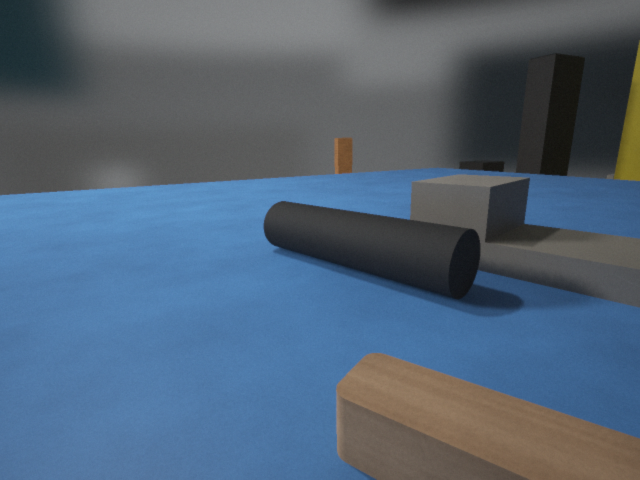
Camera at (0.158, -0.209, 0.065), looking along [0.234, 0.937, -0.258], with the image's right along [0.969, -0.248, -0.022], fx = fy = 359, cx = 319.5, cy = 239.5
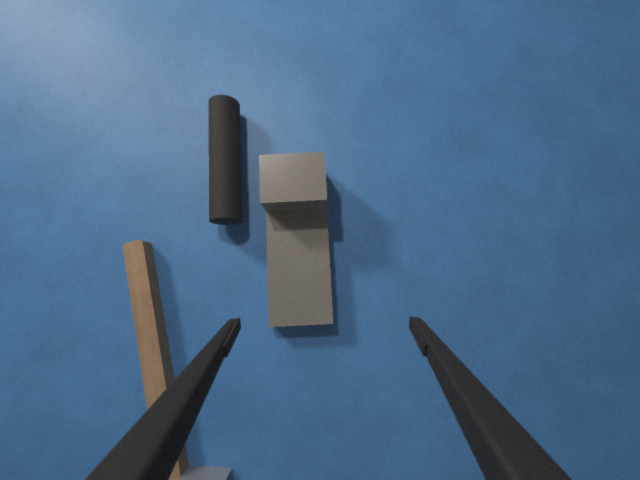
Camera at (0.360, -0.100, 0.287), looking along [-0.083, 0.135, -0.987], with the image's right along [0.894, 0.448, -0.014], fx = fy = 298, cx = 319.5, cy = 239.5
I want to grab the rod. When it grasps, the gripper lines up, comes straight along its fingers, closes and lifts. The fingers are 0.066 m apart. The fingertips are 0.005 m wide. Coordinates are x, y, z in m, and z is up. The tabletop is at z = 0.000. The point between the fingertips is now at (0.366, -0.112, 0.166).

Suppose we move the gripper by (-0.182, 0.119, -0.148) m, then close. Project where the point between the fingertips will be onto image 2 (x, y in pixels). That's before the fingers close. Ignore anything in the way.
(212, 108)

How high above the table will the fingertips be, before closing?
0.018 m

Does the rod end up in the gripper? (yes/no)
yes

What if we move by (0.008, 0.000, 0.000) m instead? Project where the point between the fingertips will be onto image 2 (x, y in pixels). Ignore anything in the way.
(343, 332)

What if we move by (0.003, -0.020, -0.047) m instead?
(312, 349)

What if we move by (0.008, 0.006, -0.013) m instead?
(346, 314)

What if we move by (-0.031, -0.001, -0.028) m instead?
(267, 289)
